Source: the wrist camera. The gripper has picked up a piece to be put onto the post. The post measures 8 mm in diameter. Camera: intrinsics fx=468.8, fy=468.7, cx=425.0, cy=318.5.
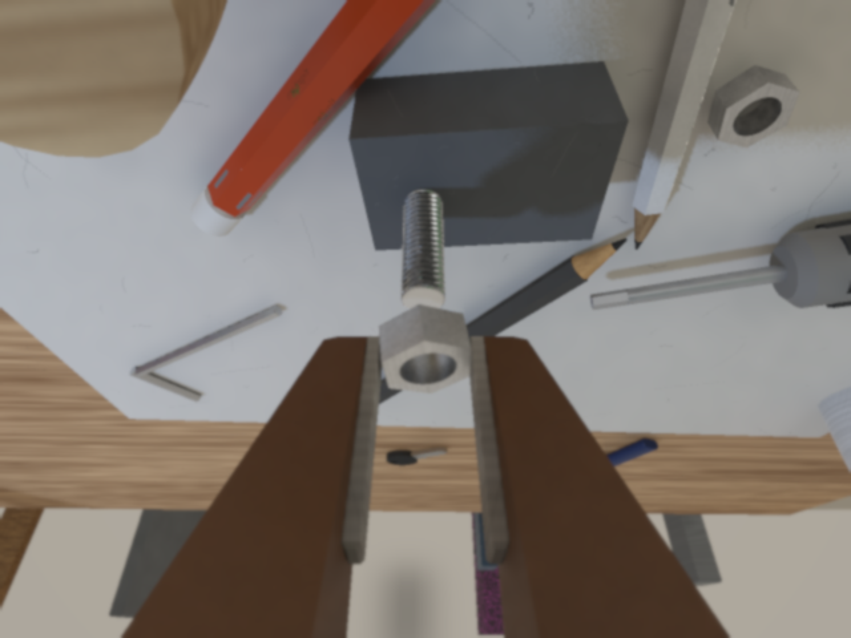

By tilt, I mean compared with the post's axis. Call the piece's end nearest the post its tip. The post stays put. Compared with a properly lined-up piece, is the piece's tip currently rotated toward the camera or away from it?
The tip is rotated 4° away from the camera.
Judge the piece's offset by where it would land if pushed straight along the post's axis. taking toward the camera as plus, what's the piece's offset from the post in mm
+4.0 mm
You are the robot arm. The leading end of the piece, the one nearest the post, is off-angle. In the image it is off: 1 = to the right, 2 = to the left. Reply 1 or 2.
2
